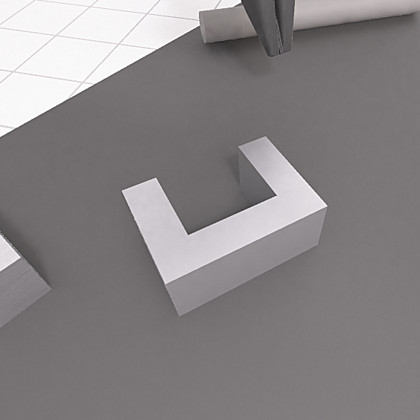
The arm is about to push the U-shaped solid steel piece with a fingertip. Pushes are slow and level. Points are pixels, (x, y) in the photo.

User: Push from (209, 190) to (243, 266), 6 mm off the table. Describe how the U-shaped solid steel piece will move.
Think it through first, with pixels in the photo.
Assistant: In the photo, it goes mostly down.
The center of mass is at (230, 227). Projected to the push's height, it's at (231, 238).
The push's line passes through the center of mass.
Pushing down, through the center of mass, slides it with almost no turn.
Answer: It slides along with almost no turn.
